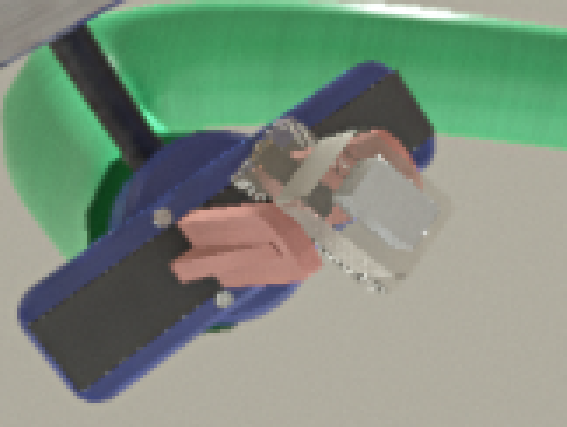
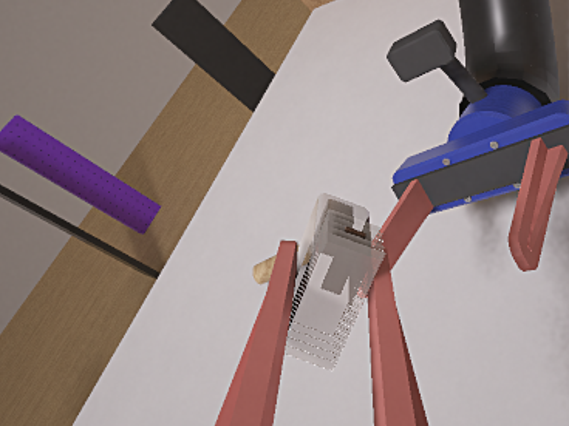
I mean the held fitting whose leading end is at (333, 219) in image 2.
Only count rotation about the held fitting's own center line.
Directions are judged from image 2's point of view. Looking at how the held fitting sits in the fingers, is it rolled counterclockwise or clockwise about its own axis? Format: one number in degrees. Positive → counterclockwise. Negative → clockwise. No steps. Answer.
-18
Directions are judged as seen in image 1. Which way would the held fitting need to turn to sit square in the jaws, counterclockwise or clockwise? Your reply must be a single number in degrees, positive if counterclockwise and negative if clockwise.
-18
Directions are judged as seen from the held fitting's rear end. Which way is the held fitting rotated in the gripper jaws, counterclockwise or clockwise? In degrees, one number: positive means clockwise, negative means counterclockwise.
18
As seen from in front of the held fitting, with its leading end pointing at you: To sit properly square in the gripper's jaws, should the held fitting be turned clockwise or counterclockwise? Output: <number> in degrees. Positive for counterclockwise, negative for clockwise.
-18
